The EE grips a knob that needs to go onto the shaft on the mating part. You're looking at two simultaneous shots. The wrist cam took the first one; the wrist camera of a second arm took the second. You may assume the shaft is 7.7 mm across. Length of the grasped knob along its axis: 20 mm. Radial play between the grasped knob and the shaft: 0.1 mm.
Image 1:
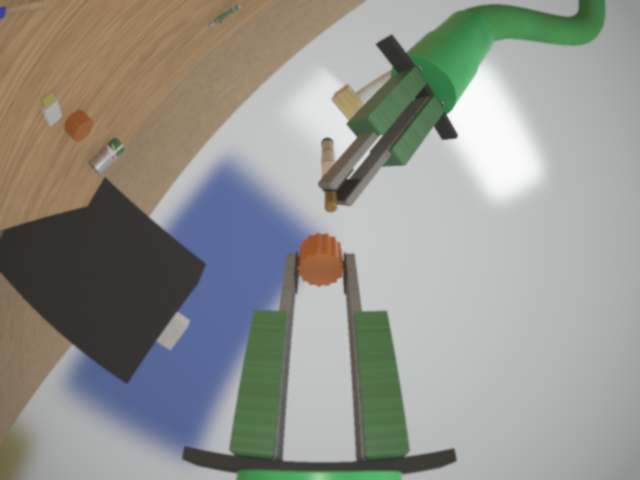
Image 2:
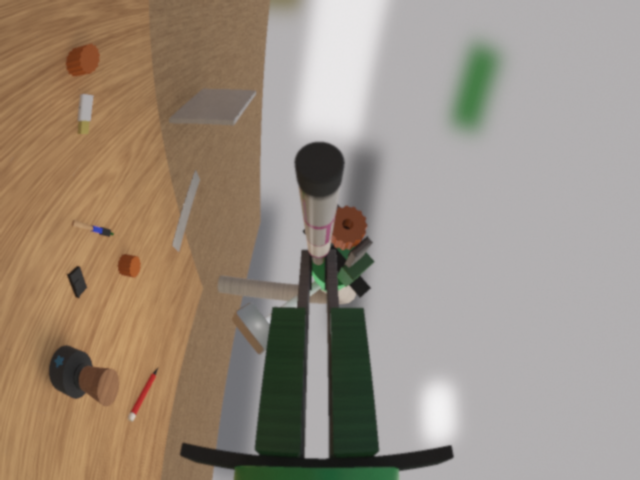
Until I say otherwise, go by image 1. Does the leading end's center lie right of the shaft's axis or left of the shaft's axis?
left
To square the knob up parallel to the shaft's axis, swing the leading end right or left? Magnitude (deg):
0°
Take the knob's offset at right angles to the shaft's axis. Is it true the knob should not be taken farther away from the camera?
Yes
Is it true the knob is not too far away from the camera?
No
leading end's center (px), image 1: [320, 249]
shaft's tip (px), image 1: [330, 208]
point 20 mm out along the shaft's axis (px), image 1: [331, 227]
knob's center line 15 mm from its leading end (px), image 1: [320, 265]
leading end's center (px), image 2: [347, 224]
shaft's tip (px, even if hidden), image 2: [318, 259]
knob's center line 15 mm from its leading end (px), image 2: [345, 230]
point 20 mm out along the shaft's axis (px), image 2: [318, 264]
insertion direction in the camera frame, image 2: [0.01, -0.25, -0.97]
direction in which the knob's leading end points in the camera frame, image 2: [0.01, -0.25, -0.97]
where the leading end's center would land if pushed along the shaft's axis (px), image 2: [347, 224]
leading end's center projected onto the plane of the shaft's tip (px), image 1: [320, 249]
